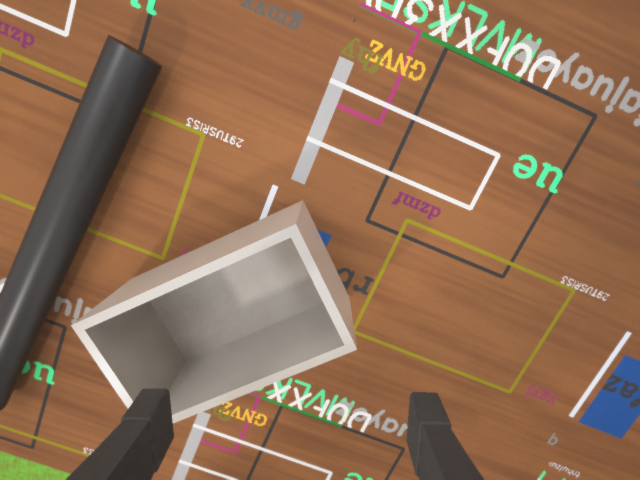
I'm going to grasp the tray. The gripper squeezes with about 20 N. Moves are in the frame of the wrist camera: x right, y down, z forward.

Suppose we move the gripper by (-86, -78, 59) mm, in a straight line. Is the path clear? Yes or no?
No

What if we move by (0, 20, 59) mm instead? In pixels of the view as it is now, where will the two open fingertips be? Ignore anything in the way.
(218, 401) and (380, 403)

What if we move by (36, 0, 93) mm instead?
(298, 340) and (435, 342)

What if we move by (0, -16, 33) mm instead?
(202, 339) and (389, 341)

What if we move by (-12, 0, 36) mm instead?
(176, 375) and (360, 378)

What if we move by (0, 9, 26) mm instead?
(197, 407) and (393, 410)

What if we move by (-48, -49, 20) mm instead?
(63, 260) and (267, 262)

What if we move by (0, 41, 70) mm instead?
(224, 436) and (376, 438)

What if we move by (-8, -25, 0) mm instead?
(148, 337) and (383, 340)
